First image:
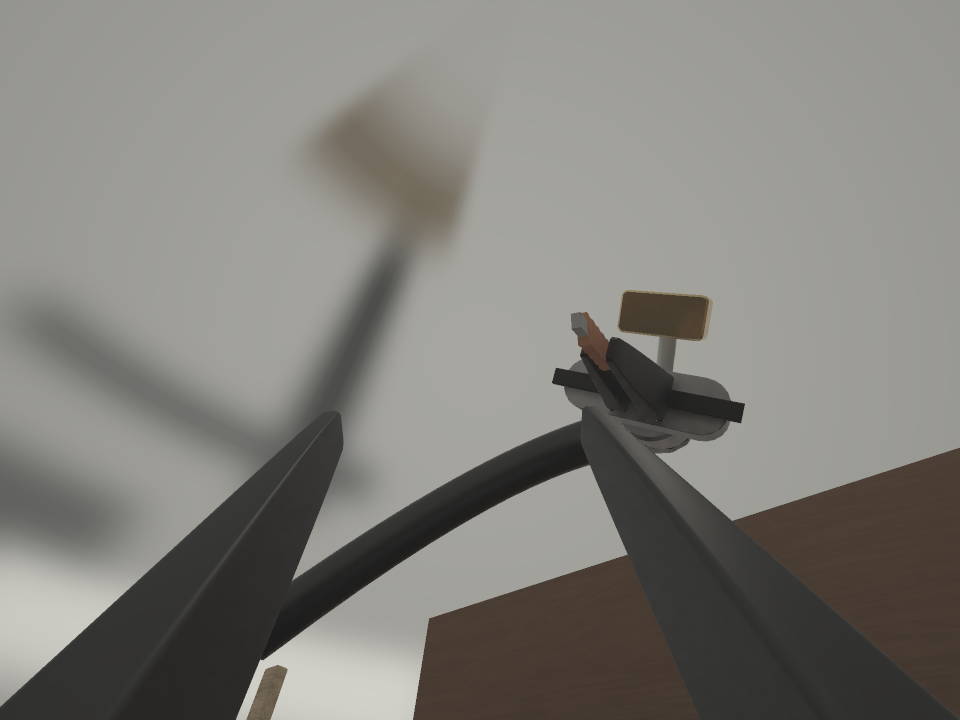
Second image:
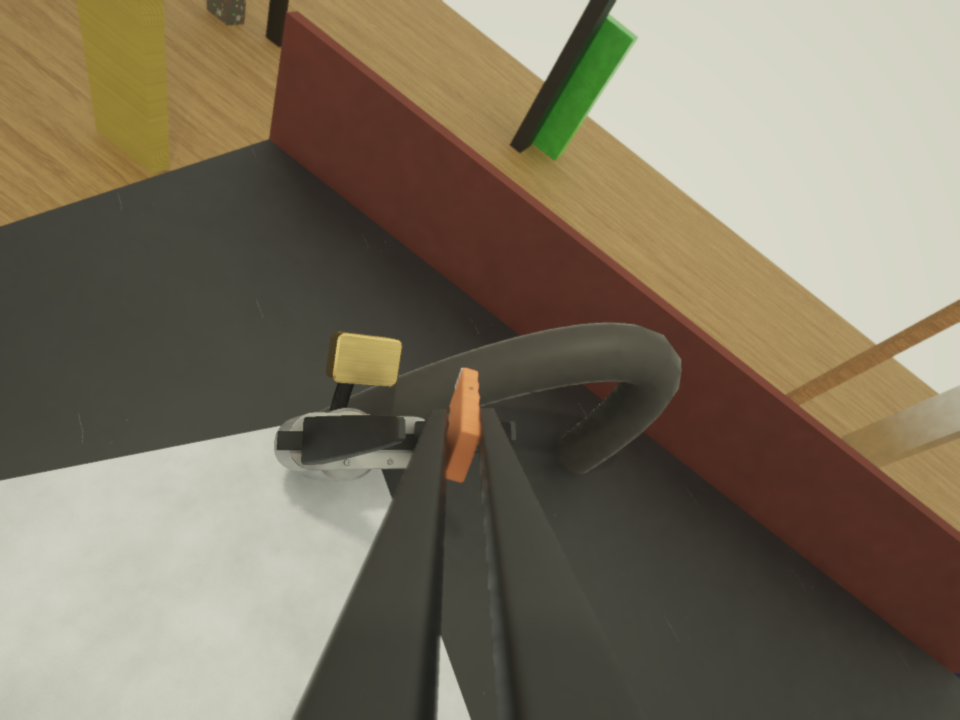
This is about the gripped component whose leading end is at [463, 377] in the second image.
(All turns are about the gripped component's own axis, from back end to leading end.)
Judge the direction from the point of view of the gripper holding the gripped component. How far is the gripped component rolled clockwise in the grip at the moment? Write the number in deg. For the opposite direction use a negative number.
19
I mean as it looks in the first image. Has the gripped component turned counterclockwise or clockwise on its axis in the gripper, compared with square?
Counterclockwise
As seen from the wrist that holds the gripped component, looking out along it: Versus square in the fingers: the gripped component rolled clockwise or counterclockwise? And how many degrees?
Clockwise, 19°
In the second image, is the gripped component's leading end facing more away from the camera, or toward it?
Away
